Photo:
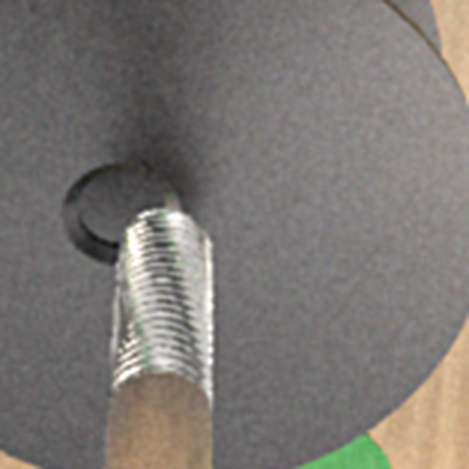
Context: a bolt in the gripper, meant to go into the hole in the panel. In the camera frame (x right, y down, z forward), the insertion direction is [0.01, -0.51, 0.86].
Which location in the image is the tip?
[165, 245]
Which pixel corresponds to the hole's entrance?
[121, 215]
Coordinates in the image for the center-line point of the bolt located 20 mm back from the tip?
[162, 329]
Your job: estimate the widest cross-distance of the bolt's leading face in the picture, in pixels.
87
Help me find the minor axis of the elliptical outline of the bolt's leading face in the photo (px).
75
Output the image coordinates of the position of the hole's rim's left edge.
[76, 215]
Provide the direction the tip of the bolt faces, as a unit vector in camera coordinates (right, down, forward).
[0.03, -0.50, 0.87]
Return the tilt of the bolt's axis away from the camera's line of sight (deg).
31
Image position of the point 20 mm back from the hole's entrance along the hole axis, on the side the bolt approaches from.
[118, 296]
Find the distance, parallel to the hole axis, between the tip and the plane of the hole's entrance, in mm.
7.3 mm
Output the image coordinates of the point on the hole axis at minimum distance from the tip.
[120, 243]
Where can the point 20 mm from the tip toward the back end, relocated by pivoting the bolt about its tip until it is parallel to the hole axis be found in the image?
[166, 330]
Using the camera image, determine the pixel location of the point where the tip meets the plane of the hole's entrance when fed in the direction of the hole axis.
[164, 217]
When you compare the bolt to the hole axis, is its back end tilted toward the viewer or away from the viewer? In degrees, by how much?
1 deg toward
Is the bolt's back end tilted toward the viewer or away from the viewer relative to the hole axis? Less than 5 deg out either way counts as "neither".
neither
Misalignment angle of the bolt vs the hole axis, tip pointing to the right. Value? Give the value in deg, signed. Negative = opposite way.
1
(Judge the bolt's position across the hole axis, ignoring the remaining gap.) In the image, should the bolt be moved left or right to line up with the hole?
Left
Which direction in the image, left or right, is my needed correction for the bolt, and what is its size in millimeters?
Left, 5.9 mm
